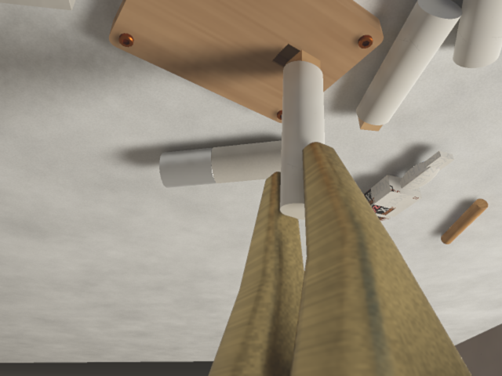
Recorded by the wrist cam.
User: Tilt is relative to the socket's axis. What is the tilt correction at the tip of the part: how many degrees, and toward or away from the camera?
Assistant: 5° away from the camera
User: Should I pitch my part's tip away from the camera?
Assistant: Yes.
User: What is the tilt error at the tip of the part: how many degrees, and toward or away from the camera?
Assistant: 5° toward the camera
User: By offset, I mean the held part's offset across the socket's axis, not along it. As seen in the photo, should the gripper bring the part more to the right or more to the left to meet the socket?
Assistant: It should bring it more to the left.
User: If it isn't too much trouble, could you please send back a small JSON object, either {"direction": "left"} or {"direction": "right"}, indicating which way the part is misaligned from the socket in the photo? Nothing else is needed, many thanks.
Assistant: {"direction": "right"}
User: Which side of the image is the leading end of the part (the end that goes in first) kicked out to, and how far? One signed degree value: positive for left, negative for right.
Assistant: -4°
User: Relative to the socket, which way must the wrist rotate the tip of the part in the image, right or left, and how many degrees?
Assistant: Left, 4 degrees
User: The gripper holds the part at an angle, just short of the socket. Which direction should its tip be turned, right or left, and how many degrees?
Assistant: Left, 4 degrees
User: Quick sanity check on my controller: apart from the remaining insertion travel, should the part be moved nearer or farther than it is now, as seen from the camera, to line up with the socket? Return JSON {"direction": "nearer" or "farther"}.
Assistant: {"direction": "nearer"}
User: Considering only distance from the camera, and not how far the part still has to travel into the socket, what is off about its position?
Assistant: It is too far from the camera
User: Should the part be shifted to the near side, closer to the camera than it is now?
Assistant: Yes
